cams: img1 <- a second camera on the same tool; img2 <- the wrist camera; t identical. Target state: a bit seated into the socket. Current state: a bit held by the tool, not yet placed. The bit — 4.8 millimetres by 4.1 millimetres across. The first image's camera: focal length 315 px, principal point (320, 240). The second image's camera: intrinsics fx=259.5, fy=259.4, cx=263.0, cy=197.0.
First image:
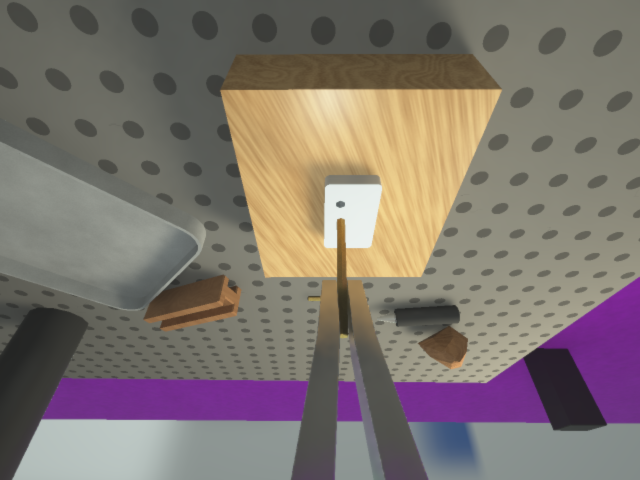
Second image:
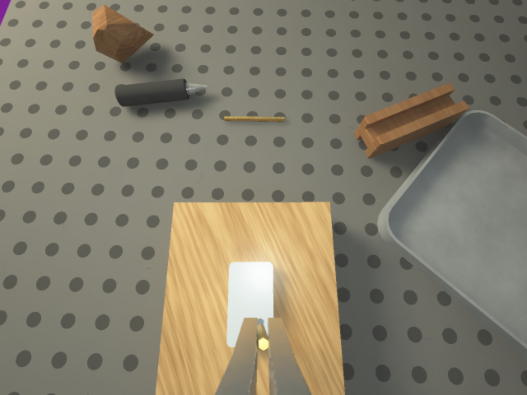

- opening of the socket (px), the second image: (260, 322)
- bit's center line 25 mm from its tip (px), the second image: (261, 333)
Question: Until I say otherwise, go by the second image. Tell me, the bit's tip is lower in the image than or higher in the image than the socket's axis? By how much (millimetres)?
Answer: 0.7 mm lower
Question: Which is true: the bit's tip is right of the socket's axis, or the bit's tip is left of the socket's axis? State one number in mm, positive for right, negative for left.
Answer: 0.4
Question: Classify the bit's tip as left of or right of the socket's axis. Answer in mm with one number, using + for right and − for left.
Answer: 0.4
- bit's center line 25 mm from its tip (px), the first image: (341, 262)
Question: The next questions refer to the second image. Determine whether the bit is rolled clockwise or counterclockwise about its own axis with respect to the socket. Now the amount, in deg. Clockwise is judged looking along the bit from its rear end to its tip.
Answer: Unclear from this view: somewhere between 7° clockwise and 22° counterclockwise. A closer look or another angle would help.
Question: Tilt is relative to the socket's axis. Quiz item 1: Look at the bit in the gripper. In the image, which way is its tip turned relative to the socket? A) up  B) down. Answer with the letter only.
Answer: B
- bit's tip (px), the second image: (260, 327)
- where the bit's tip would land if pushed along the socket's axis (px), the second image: (260, 323)
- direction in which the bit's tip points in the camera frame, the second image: [-0.03, 0.37, 0.93]
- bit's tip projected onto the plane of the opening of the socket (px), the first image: (339, 203)
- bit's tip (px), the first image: (340, 220)
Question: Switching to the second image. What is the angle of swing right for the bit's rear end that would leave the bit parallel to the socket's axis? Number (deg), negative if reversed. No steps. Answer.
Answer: -1
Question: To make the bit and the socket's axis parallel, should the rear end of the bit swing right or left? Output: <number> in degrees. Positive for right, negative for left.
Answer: -1
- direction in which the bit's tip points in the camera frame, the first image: [0.02, -0.82, 0.58]
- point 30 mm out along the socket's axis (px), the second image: (259, 333)
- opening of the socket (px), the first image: (340, 204)
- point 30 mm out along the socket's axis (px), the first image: (343, 248)
